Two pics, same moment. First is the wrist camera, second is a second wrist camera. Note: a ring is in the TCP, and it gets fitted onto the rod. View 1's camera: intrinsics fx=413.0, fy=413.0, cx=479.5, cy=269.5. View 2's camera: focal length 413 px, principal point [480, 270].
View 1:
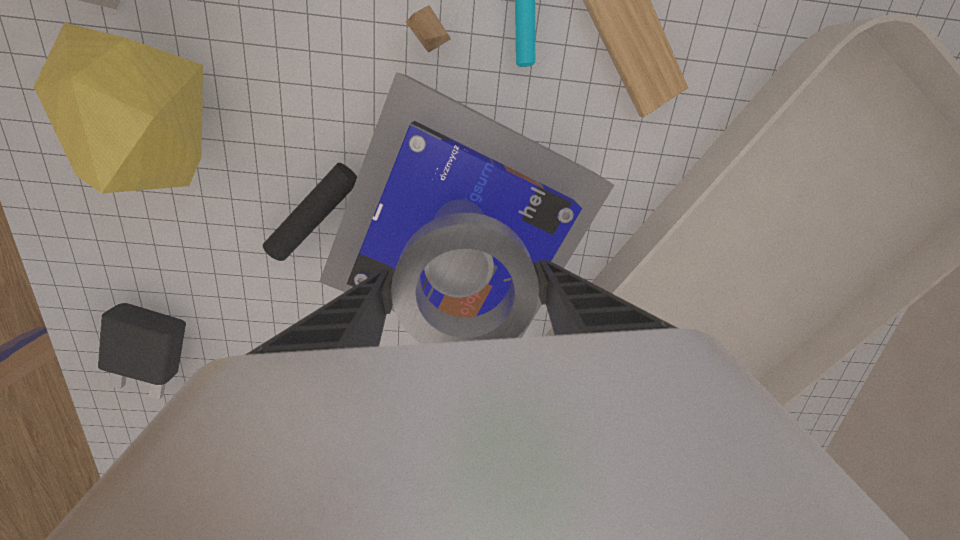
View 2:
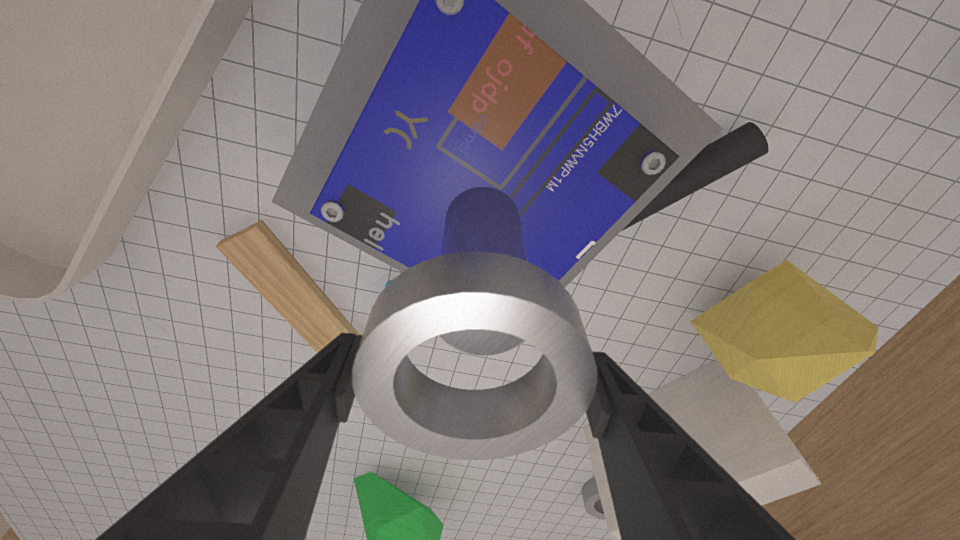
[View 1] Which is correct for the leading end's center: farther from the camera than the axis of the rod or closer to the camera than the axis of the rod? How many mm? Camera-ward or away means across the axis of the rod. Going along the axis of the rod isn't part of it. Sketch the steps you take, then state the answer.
View 1: leading end at [465, 277], rod at [458, 268]
View 2: leading end at [475, 341], rod at [485, 322]
Let g be the gap along the axis, d the offset away from view 1's camera, and s the offset to the right in view 1
s ≈ 2.1 mm
In view 1 it looks 2.7 mm out along the axis: 0.39 g + 0.92 d - 0.02 s = 2.7
In view 2 it looks 3.6 mm out along the axis: 0.65 g - 0.74 d - 0.16 s = 3.6
Solving: g = 6.4 mm, d = 0.3 mm
=> 0.3 mm farther

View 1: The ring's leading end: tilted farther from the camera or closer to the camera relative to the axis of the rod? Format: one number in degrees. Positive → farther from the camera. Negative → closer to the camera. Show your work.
If it were straight, the ring would be seen about 25° from end-on
It's seen about 24° from end-on
Its rear end leans 25 - 24 = 1° closer to the camera, so its leading end points farther from the camera
=> 1
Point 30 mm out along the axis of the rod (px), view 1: [457, 316]
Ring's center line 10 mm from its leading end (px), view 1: [465, 292]
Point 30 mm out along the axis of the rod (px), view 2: [488, 459]
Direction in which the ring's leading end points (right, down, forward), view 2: [-0.01, -0.55, 0.83]
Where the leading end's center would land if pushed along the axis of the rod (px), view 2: [475, 320]
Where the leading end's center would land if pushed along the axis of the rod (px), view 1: [465, 269]
